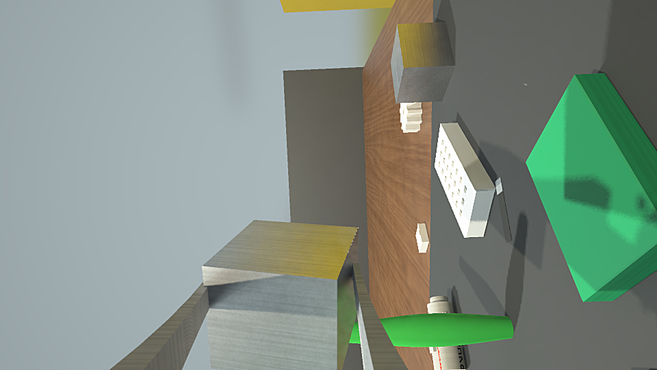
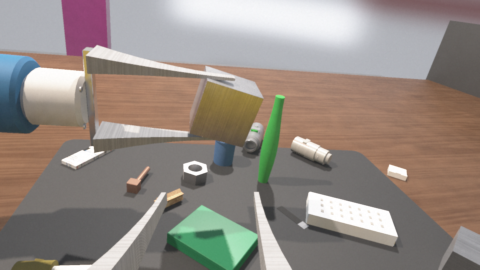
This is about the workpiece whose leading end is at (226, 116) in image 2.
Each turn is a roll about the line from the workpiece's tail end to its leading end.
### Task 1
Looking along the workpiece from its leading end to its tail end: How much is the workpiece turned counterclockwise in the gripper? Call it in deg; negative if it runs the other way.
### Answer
-12.5
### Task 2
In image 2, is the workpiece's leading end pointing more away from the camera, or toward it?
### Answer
toward
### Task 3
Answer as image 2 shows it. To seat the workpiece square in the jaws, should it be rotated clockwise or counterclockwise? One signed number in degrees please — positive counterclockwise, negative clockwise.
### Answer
12.5
